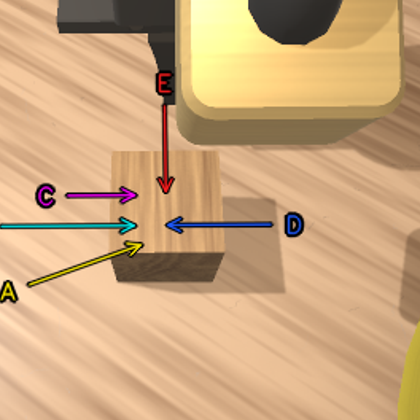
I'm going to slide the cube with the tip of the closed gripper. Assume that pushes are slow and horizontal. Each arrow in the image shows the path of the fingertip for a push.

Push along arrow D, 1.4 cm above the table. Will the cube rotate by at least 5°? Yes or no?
No
